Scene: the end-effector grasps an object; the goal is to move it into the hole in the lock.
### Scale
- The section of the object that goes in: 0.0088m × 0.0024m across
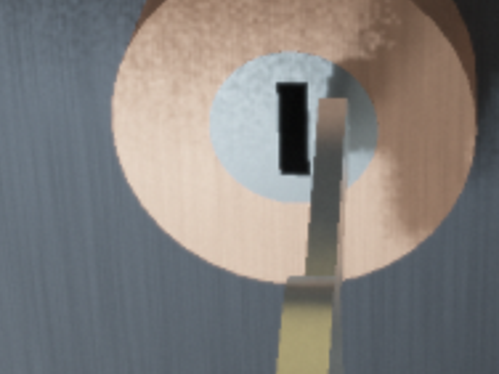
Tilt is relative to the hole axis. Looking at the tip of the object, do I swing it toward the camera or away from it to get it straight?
Away
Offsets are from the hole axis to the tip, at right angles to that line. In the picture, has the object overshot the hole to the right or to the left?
It has overshot to the right.
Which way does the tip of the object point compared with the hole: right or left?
Left
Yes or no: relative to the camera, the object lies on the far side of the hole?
No
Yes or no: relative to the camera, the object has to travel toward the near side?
No
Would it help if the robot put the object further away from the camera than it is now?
Yes
